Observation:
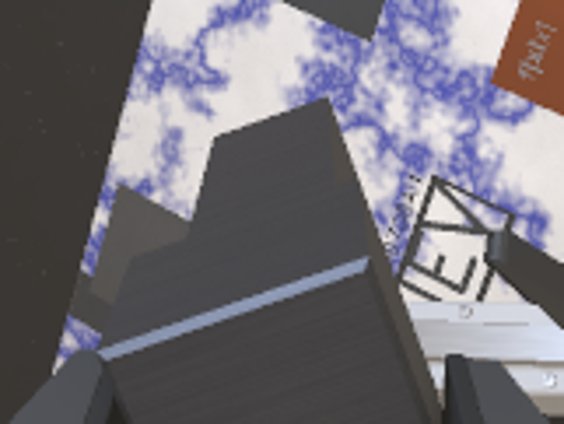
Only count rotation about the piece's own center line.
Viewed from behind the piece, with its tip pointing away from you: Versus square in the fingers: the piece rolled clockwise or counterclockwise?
Counterclockwise
